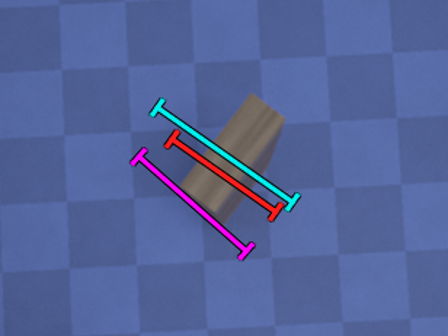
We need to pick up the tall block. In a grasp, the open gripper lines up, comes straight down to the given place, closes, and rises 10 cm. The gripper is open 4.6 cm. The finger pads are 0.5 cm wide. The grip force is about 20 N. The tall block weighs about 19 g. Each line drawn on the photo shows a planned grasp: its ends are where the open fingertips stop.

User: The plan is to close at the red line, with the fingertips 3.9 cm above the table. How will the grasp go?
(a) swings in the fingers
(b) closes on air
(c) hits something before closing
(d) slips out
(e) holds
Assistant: e
